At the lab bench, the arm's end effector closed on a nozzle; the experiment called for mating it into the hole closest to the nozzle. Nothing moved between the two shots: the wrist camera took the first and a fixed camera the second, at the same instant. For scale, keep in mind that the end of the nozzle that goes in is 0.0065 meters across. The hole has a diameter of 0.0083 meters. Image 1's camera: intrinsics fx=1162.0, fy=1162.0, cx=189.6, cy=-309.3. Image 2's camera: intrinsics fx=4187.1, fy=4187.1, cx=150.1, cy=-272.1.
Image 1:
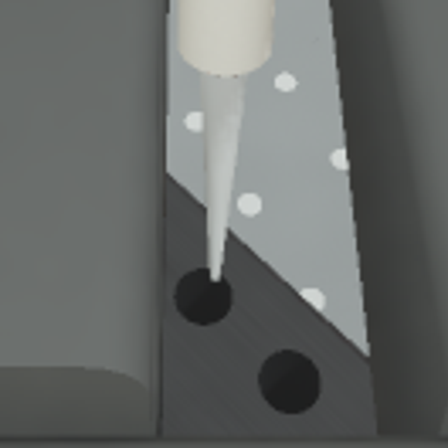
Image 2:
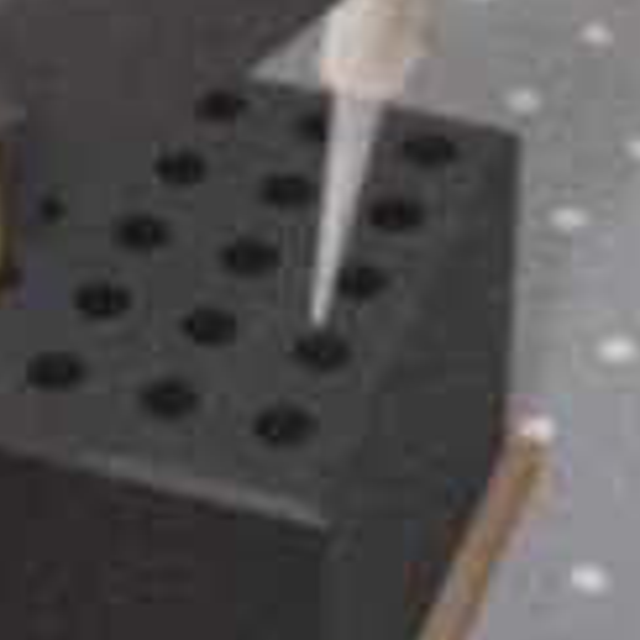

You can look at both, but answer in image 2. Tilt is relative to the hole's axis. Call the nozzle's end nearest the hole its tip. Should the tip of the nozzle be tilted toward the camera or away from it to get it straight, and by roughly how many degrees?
Away from the camera, 3°
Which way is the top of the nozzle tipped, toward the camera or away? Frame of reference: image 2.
away
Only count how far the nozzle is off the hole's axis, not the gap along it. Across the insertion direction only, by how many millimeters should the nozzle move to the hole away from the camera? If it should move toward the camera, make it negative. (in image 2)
+2.0 mm
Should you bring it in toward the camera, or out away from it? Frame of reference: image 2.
Out away from it
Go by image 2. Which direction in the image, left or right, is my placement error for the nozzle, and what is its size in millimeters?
Left, 0.7 mm
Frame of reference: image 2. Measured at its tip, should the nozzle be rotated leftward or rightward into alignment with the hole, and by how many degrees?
Rightward, 8°
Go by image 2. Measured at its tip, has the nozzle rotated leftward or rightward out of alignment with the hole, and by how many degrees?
Leftward, 8°
